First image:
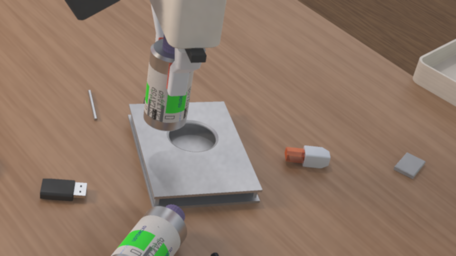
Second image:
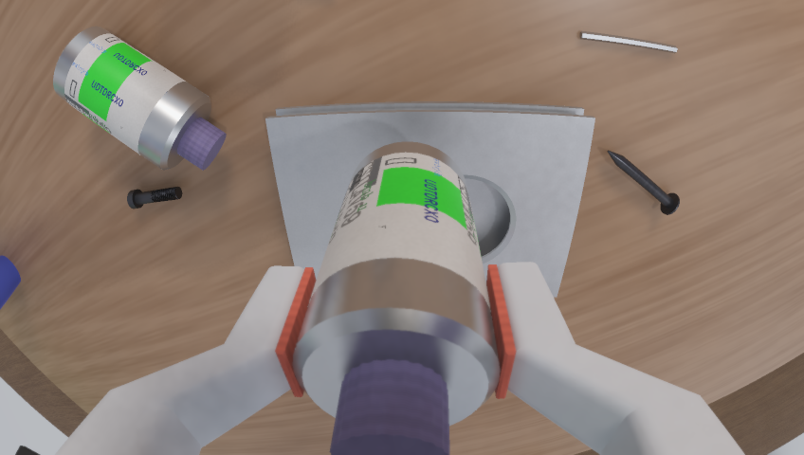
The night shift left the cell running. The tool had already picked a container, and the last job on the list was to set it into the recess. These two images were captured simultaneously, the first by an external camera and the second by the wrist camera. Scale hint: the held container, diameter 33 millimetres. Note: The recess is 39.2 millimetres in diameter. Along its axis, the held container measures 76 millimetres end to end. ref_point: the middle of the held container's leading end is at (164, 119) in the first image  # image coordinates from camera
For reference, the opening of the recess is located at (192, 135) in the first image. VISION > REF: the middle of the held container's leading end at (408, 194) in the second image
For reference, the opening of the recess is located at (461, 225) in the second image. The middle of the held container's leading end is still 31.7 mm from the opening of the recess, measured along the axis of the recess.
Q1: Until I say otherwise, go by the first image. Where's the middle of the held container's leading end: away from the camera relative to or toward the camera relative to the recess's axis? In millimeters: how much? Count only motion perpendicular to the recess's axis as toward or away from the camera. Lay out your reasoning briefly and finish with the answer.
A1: The first image: leading end at (164, 119), recess at (192, 135)
The second image: leading end at (408, 194), recess at (461, 225)
Let g be the gap along the axis, d the offset away from the first image's camera, and s the offset to the right in the first image
s ≈ -23.7 mm
In the first image it looks 8.7 mm out along the axis: 0.8 g + 0.6 d + 0.01 s = 8.7
In the second image it looks -13.5 mm across the axis (right is positive): 0.89 d - 0.45 s = -13.5
Solving: g = 31.5 mm, d = -27.2 mm
Answer: 27.2 mm toward
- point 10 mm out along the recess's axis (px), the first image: (194, 125)
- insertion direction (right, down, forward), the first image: [-0.15, 0.80, 0.59]
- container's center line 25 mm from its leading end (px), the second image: (404, 245)
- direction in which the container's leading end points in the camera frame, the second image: [0.05, -0.54, 0.84]
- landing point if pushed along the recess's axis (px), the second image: (411, 151)
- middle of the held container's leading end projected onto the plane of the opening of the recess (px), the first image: (160, 151)
